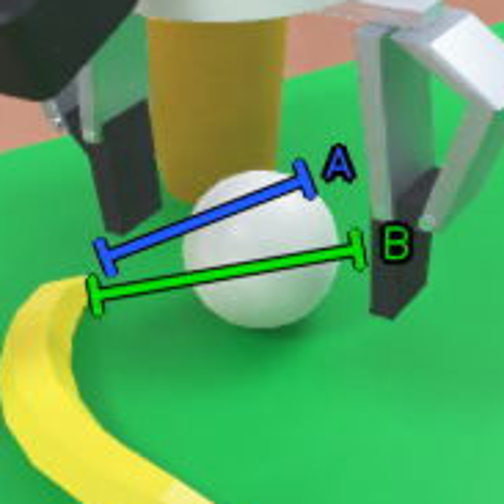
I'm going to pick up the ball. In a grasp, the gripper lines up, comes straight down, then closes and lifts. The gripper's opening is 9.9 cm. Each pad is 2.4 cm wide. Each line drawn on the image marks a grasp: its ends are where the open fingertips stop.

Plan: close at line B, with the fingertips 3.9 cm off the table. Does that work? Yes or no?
No
